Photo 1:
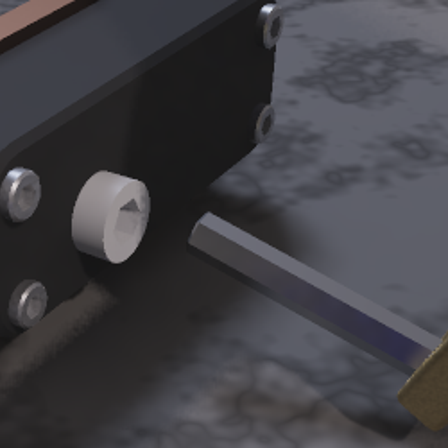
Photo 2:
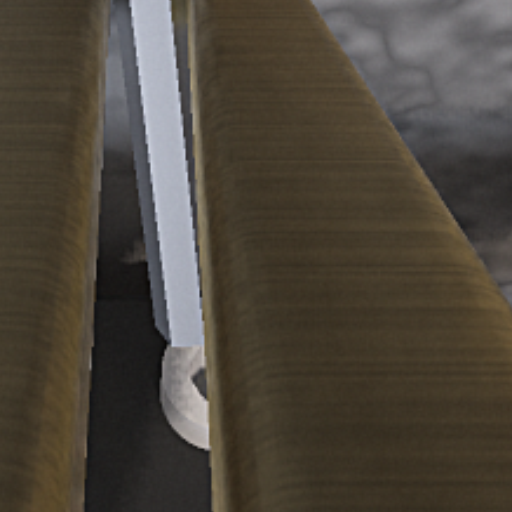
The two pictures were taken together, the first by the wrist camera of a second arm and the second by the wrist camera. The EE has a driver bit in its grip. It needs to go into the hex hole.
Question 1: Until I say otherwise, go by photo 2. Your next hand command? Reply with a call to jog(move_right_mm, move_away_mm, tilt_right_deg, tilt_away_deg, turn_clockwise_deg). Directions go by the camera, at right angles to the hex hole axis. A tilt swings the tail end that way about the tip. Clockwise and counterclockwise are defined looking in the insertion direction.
jog(3.1, 0.0, 7, -16, 0)
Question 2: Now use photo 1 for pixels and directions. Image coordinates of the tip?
[195, 231]
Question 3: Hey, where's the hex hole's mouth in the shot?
[127, 222]
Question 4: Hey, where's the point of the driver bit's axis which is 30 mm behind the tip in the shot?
[407, 347]
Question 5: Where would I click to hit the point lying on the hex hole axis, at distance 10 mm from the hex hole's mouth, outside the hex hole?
[193, 243]
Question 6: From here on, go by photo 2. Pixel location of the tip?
[188, 327]
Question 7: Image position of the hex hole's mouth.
[220, 371]
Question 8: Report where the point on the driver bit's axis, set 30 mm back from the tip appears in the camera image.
[157, 49]
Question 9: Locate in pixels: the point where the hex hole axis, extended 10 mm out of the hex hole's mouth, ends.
[225, 321]
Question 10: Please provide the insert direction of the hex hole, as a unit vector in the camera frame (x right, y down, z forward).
[0.00, 0.65, 0.76]
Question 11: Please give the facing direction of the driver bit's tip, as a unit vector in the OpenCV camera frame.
[0.09, 0.84, 0.54]
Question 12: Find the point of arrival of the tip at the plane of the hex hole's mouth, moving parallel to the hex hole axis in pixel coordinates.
[186, 368]
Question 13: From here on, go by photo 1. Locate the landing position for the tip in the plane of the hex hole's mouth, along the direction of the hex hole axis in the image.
[140, 213]
